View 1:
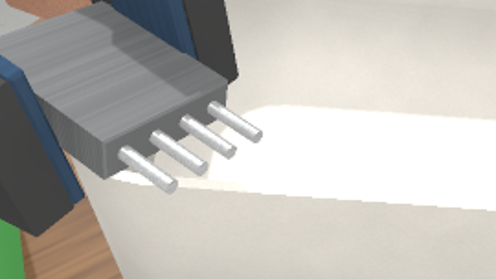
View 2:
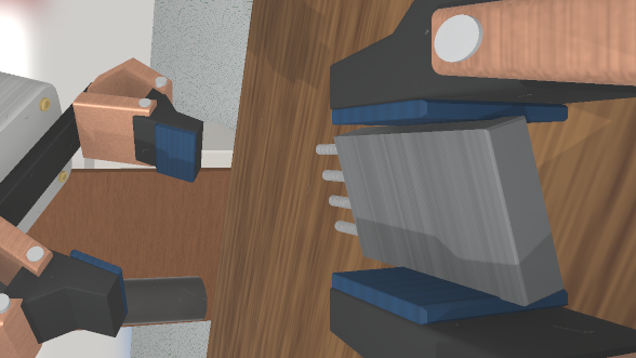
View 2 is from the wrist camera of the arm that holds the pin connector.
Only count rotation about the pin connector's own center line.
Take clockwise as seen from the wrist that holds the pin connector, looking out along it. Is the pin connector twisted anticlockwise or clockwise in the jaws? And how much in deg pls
anticlockwise, 16°

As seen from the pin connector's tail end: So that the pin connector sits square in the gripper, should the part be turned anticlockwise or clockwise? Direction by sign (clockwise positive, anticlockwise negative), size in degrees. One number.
16

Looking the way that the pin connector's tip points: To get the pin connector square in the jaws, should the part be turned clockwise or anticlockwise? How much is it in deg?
clockwise, 16°

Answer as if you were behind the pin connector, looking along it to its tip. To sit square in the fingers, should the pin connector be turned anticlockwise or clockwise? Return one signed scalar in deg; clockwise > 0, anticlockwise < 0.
16
